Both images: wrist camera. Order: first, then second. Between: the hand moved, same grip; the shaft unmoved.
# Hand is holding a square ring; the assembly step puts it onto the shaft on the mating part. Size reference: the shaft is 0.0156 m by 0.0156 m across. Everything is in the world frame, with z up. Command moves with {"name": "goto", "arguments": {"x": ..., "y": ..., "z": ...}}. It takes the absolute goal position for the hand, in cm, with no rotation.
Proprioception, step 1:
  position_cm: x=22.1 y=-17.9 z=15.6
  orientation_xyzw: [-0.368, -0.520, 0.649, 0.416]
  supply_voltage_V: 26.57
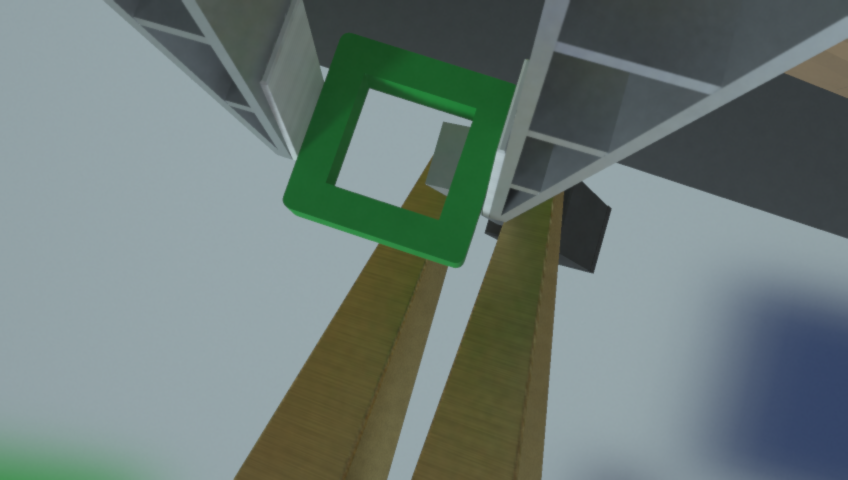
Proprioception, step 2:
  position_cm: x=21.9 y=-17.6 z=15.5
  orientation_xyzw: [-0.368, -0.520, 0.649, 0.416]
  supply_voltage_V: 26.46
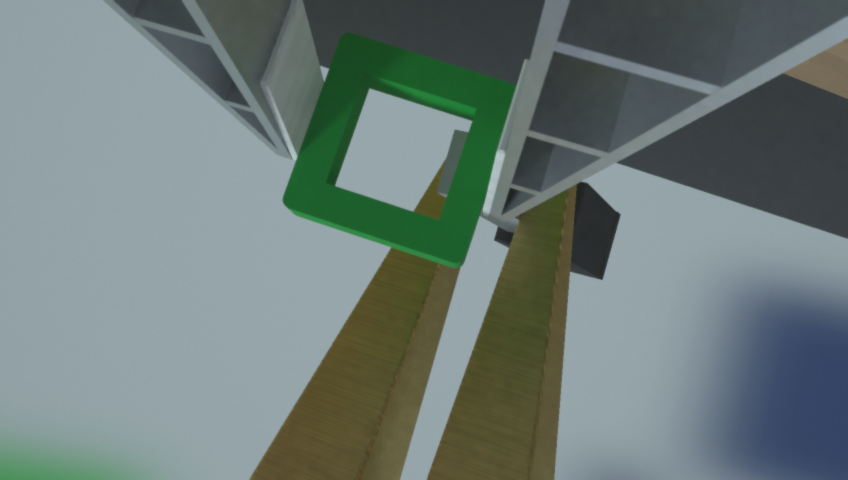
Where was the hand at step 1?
x=22.1 y=-17.9 z=15.6

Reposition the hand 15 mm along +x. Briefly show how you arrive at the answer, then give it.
Now at x=21.9 y=-17.6 z=15.5
Move by x=1.5 y=0.0 z=0.0
x: 21.9 + 1.5 = 23.4
y: -17.6 + 0.0 = -17.6
z: 15.5 + 0.0 = 15.5
Answer: {"name": "goto", "arguments": {"x": 23.4, "y": -17.6, "z": 15.5}}
